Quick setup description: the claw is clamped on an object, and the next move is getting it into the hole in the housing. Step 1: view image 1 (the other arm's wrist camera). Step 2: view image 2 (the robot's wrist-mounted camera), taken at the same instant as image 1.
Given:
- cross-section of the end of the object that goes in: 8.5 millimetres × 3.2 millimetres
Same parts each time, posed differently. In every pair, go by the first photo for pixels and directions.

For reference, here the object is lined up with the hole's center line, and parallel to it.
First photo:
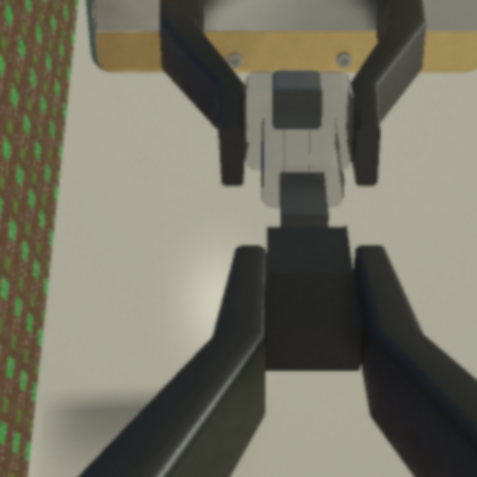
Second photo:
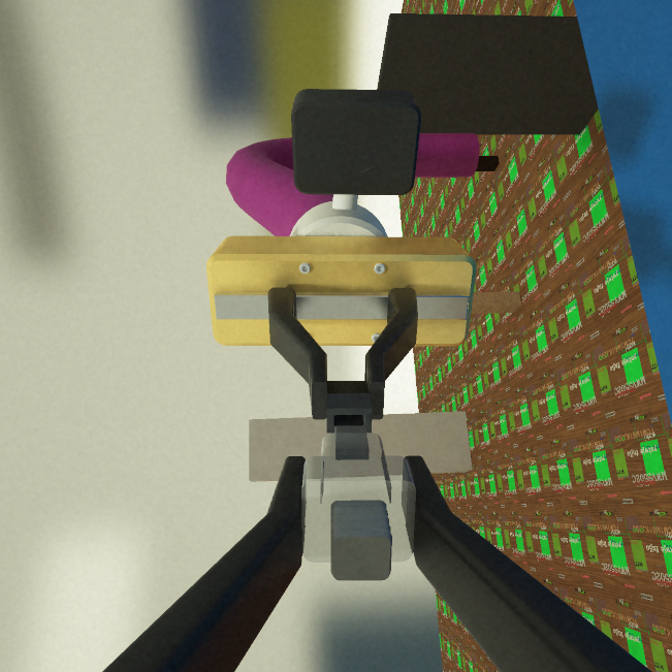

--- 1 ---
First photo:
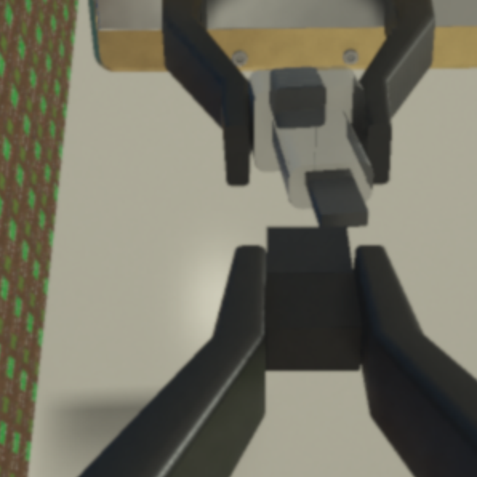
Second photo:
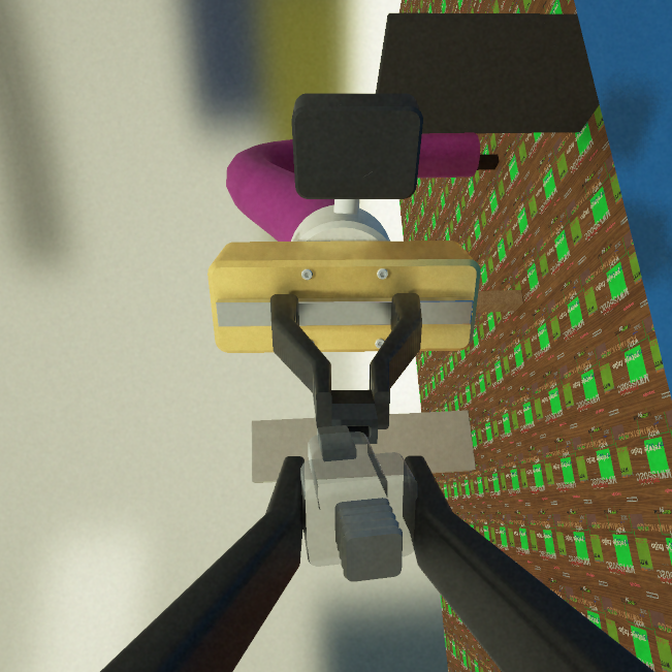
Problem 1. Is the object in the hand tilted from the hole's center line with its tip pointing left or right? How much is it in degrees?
Right, 7.8 degrees
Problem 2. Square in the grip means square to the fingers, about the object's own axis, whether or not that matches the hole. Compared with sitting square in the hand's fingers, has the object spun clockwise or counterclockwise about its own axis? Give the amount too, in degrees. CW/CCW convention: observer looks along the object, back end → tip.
Counterclockwise, 1.2 degrees
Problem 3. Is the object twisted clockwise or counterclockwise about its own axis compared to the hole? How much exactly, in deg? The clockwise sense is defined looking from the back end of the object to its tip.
Counterclockwise, 0.5 degrees
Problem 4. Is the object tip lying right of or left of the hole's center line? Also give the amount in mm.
Right, 7 mm
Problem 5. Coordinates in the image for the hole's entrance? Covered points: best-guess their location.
x=306, y=245
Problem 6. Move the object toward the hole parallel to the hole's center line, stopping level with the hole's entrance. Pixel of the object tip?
x=346, y=234
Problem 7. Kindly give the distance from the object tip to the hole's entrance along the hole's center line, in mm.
4 mm

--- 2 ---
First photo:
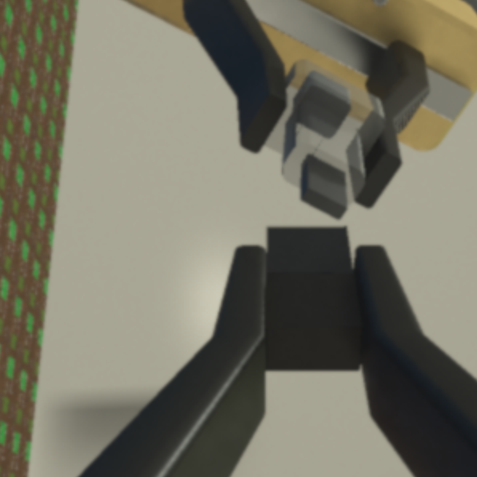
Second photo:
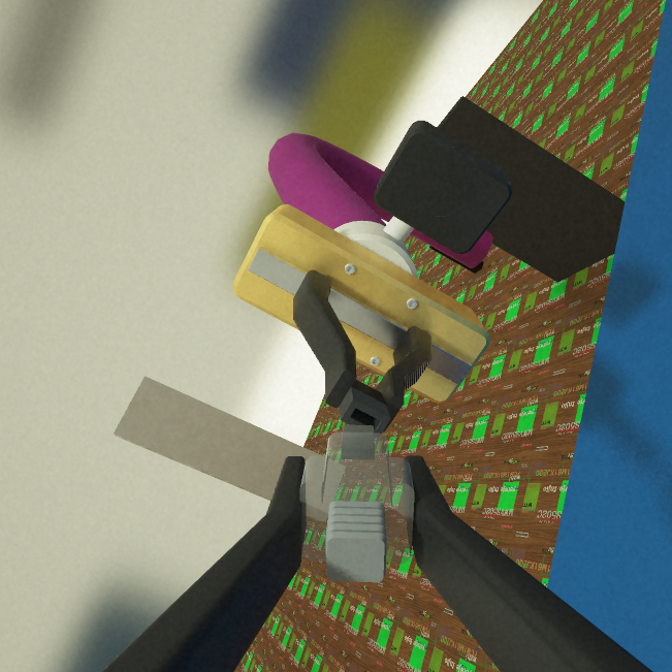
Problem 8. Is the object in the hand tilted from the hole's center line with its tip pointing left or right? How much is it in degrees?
Left, 2.3 degrees
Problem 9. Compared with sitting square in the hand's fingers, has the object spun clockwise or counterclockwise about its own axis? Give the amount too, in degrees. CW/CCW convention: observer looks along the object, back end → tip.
Counterclockwise, 0.1 degrees
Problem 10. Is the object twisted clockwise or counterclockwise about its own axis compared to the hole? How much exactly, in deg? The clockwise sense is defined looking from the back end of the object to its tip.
Counterclockwise, 28.9 degrees
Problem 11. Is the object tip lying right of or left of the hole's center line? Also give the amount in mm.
Right, 4 mm
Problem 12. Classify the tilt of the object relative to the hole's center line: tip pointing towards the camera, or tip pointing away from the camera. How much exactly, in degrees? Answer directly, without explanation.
Towards, 4.7 degrees
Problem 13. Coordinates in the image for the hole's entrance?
x=306, y=245
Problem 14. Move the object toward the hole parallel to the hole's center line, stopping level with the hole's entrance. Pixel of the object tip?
x=328, y=245
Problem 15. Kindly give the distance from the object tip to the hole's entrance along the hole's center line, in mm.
12 mm
